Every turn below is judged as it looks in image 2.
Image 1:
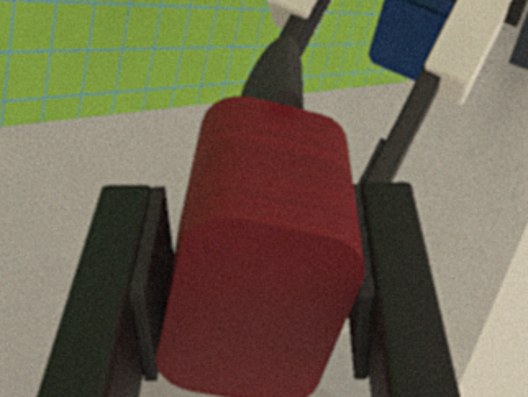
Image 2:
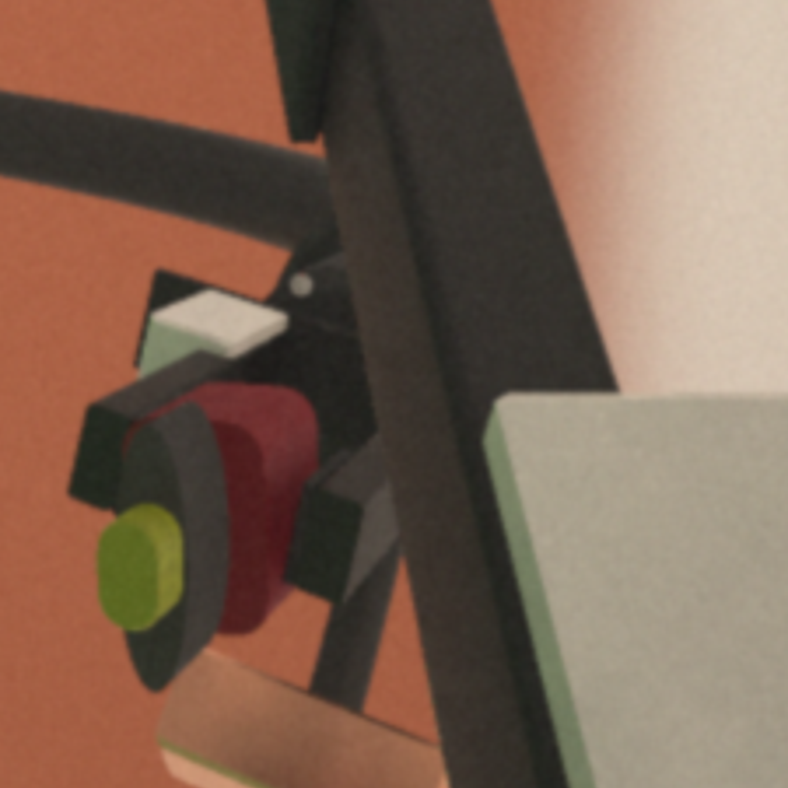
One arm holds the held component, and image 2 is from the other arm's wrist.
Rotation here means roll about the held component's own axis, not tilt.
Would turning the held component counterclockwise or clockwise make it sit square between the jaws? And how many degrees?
15° clockwise
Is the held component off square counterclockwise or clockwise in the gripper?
Counterclockwise
